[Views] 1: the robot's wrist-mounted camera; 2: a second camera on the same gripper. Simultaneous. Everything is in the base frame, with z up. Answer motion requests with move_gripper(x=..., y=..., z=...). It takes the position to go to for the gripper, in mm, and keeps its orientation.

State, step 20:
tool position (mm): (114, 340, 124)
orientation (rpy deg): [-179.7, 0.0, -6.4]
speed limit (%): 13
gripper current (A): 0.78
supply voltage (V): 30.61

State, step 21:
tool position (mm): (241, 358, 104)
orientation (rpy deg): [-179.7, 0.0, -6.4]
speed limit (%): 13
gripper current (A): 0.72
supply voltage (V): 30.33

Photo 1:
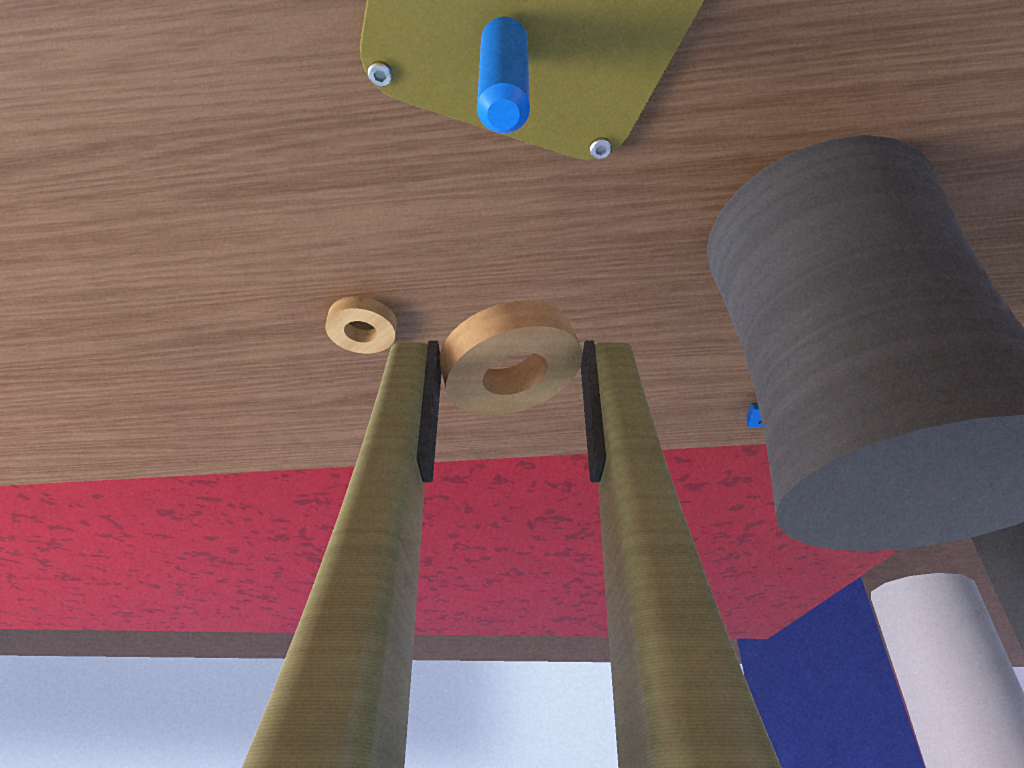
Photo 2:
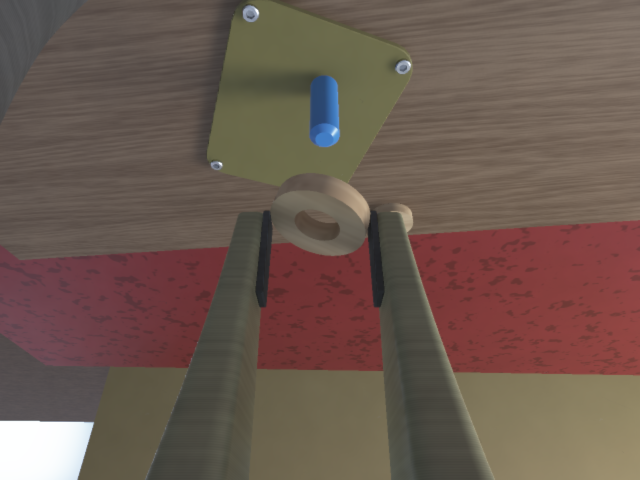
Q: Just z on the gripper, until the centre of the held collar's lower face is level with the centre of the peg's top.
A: move_gripper(x=241, y=358, z=60)
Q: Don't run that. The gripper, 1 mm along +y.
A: move_gripper(x=241, y=359, z=104)
